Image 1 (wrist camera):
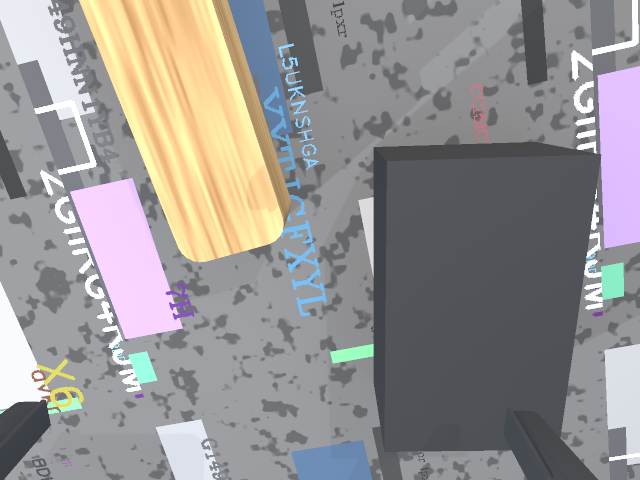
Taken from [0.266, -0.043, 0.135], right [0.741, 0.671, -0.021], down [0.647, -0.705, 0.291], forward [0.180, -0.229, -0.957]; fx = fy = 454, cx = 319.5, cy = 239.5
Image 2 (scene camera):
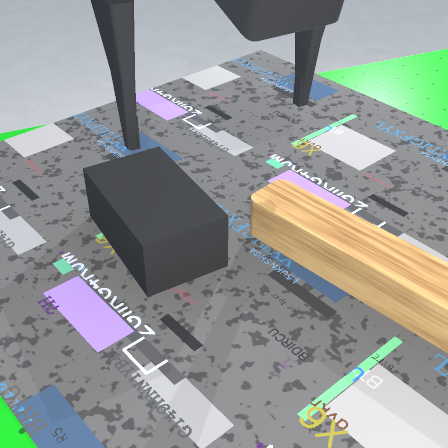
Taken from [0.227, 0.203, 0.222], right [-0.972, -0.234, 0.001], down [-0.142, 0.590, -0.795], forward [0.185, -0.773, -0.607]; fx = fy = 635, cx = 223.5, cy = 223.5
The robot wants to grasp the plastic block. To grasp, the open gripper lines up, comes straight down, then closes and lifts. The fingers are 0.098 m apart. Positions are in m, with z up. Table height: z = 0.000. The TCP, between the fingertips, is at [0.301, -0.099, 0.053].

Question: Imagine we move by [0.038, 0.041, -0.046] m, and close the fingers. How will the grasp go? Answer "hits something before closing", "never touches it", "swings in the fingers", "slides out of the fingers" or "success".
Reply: success
